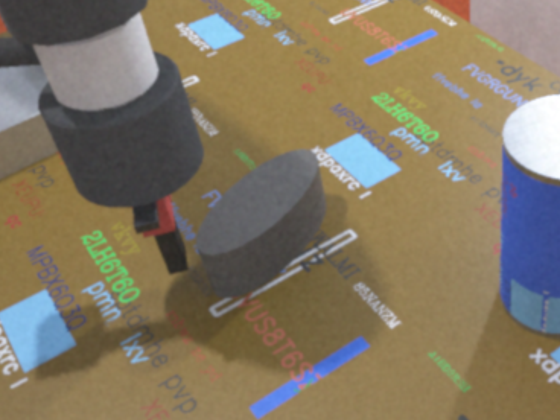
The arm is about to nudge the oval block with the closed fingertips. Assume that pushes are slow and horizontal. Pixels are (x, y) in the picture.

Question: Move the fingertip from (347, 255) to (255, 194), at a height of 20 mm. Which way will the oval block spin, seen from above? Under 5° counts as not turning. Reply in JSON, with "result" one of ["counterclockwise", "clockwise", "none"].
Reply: {"result": "counterclockwise"}
